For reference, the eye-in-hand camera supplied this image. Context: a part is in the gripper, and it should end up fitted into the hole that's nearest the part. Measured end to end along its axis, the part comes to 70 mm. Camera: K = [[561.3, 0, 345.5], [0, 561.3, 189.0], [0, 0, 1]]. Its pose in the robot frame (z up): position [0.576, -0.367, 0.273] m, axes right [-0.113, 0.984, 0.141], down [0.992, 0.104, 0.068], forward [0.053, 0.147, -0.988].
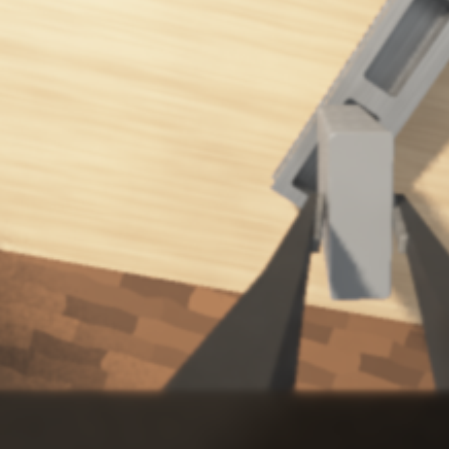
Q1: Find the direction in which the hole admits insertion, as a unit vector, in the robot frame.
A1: [-0.17, 0.09, -0.98]
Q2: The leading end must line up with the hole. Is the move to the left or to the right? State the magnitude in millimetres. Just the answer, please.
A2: left, 1.2 mm
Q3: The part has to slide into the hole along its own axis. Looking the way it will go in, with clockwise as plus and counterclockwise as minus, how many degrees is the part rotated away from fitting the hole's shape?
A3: -34.1°
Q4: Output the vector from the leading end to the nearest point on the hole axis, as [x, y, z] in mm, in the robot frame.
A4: [0.3, -1.2, -0.2]
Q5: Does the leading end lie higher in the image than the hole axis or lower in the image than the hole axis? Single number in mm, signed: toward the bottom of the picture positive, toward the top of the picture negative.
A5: -0.1
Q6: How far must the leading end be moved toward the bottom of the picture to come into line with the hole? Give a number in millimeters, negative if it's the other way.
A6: +0.1
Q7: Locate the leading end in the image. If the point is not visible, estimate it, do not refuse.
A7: x=339, y=165
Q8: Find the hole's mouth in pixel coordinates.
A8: x=335, y=151
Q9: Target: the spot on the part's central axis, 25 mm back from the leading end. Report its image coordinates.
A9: x=345, y=180
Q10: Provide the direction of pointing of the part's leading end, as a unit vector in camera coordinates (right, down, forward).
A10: [-0.09, -0.24, 0.97]
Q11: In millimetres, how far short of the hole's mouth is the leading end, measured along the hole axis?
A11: Unclear when looking along the axis: roughly 16 to 41 mm. A side view would settle it.
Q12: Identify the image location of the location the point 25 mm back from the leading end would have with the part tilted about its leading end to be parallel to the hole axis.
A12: x=341, y=179
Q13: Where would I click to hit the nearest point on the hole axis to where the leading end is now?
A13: x=336, y=165
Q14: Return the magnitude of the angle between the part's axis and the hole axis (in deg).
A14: 3.3°
